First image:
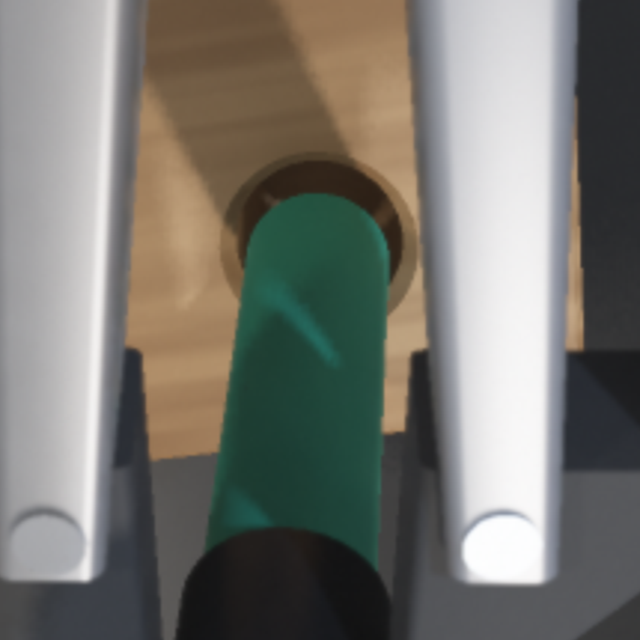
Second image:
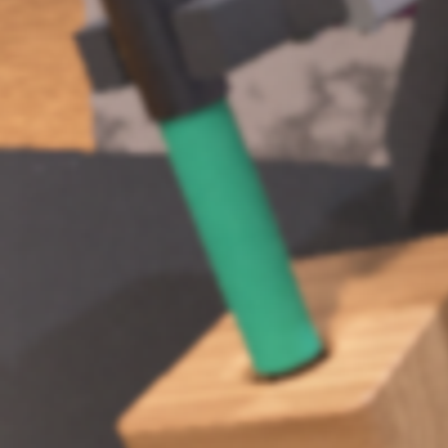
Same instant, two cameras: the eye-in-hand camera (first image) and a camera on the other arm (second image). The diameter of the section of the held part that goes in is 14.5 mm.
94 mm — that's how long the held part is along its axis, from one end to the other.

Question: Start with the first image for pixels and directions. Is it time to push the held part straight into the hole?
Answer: Yes. It's lined up and straight, so slide it straight in.

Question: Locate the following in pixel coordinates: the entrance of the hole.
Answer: (318, 251)

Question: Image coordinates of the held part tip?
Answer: (317, 263)

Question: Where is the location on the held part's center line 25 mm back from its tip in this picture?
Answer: (304, 405)

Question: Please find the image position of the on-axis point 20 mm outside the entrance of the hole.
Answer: (308, 361)

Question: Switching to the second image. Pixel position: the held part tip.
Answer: (286, 355)

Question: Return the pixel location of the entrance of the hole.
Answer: (289, 361)

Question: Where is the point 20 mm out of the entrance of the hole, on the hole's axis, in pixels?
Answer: (256, 271)

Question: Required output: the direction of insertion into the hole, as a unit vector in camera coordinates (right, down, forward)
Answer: [0.38, 0.89, 0.26]

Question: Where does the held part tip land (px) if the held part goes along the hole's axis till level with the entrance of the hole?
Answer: (288, 362)

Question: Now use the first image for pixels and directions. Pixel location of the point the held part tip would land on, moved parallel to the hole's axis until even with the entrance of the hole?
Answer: (318, 255)

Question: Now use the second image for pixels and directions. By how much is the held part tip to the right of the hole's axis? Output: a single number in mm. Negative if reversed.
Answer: 0
